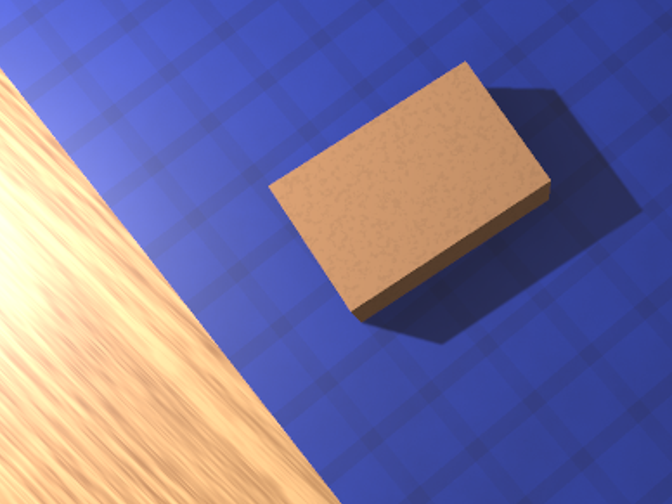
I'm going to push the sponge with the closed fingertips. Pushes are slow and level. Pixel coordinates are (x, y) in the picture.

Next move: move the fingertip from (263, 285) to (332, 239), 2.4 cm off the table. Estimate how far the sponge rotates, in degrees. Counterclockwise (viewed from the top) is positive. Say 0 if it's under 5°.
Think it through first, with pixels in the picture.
In the picture, it goes mostly right.
The center of mass is at (412, 193). Projected to the push's height, it's at (410, 187).
The push's line passes through the center of mass.
Pushing right, through the center of mass, slides it with almost no turn.
Answer: 0
